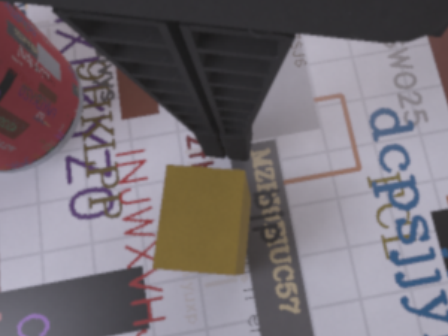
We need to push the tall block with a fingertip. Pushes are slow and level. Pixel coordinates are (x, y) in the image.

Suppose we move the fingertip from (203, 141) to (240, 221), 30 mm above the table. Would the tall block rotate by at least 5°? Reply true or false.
true
